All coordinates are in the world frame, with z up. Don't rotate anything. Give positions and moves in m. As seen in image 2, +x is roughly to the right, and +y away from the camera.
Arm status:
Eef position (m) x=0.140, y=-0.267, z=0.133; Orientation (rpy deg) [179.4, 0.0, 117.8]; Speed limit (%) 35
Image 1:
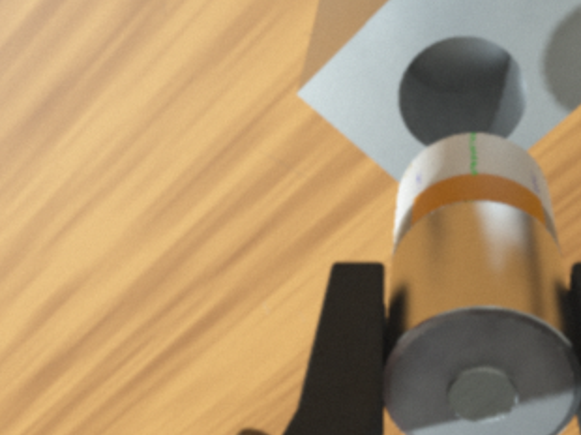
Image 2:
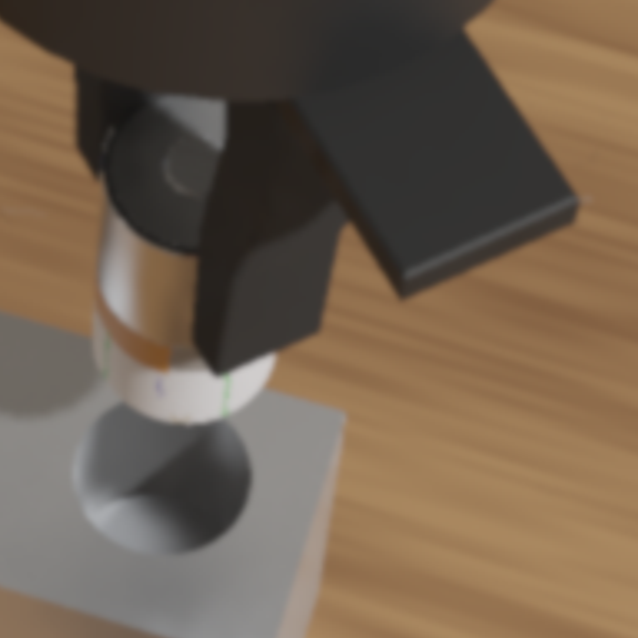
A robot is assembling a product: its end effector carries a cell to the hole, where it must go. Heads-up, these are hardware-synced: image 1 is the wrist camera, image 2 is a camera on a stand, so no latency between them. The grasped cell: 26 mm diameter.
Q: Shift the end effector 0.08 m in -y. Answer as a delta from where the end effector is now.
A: x=0.000, y=-0.080, z=0.000
